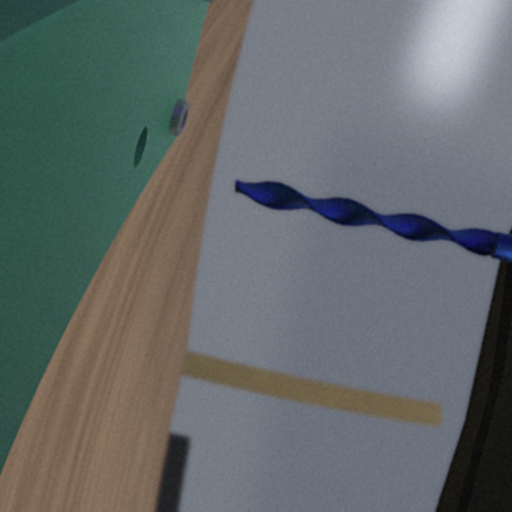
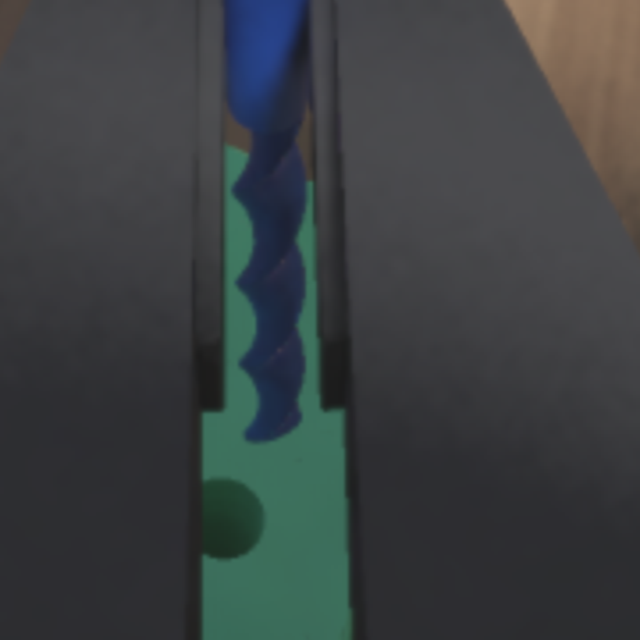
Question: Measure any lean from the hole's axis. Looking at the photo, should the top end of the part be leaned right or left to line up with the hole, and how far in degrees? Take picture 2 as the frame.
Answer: Right, 6°
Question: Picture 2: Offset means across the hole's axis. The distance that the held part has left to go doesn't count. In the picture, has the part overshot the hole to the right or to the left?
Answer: It has overshot to the right.
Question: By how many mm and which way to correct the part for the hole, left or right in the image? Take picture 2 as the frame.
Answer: 1 mm left
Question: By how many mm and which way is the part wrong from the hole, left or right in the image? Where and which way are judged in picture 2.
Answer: 1 mm right
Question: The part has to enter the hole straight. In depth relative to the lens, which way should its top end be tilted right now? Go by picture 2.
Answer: Away from the lens
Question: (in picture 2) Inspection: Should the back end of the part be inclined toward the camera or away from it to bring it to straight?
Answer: The back end should be inclined 4° away from the camera.
